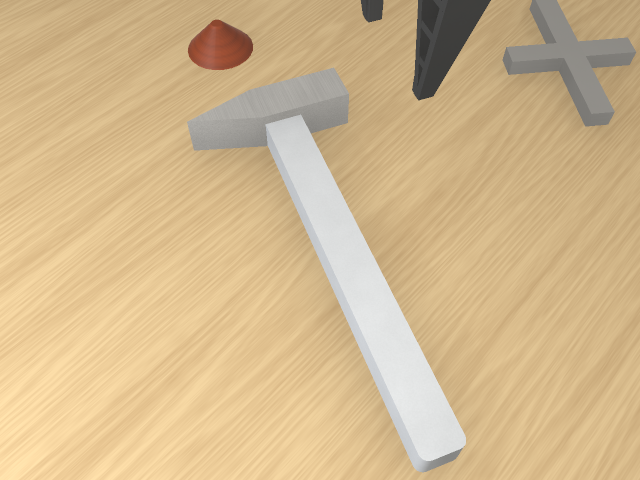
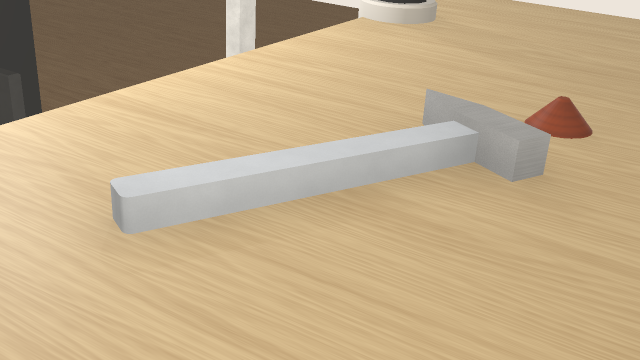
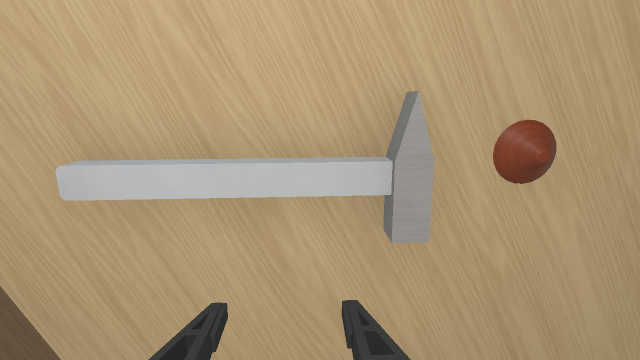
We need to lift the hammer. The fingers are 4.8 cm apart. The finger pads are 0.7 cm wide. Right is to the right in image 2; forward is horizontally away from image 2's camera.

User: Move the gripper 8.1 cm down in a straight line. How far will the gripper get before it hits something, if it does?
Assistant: All the way
